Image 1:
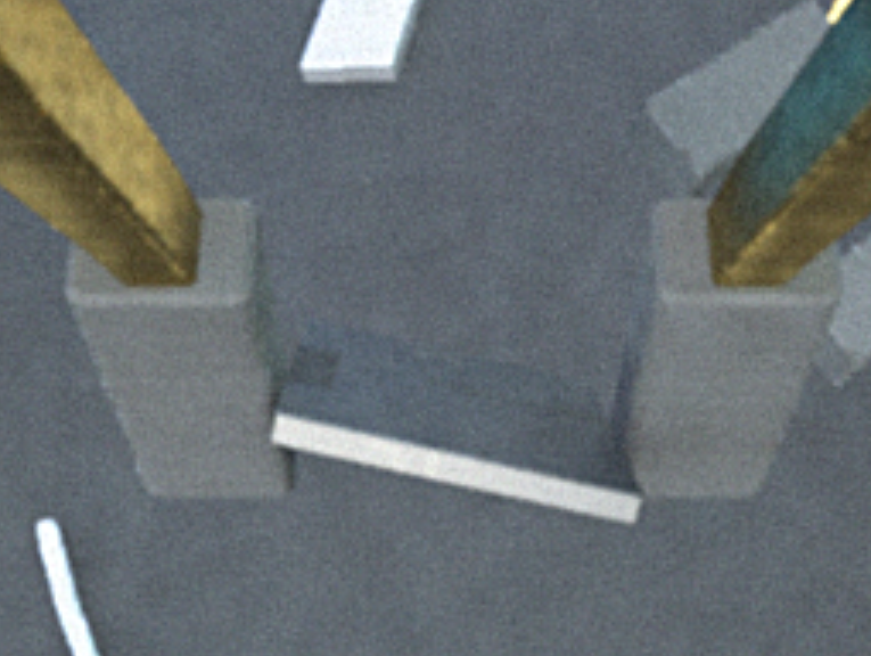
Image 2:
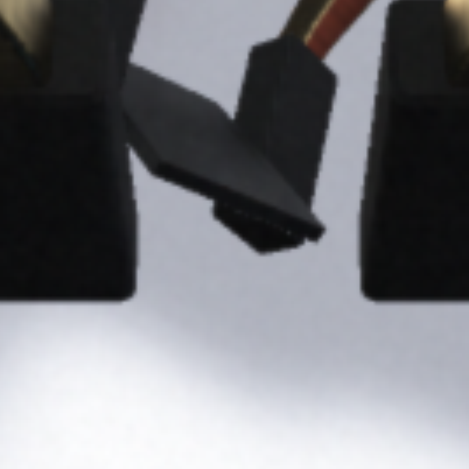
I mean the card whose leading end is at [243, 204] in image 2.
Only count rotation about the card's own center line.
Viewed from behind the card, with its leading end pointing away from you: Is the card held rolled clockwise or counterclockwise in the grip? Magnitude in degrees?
14° clockwise
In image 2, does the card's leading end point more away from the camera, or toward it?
toward
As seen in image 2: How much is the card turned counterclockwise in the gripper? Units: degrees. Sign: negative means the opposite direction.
14
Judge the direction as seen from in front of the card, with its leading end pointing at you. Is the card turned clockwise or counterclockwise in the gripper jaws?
counterclockwise
